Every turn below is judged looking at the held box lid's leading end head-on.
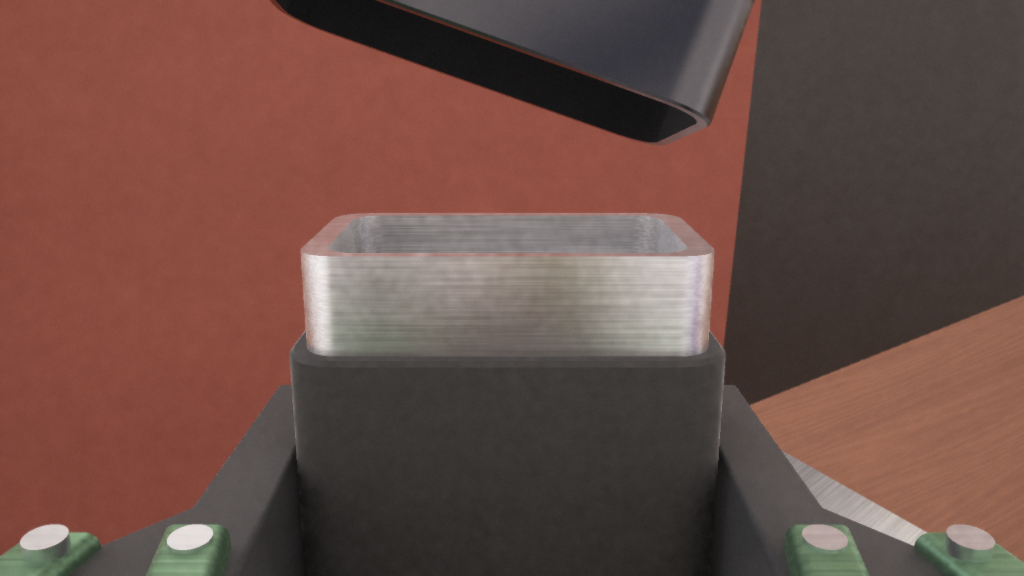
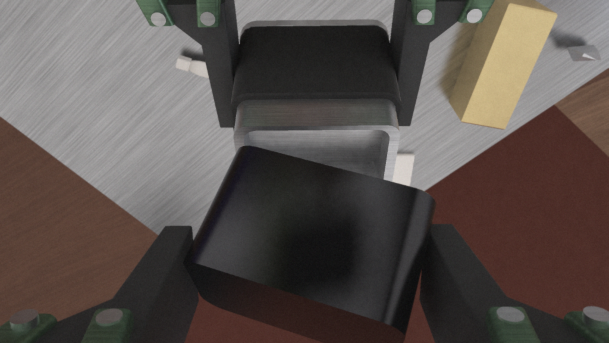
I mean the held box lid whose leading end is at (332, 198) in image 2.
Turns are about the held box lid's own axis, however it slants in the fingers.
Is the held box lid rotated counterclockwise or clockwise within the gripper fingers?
Clockwise
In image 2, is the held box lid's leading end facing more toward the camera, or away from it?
Away
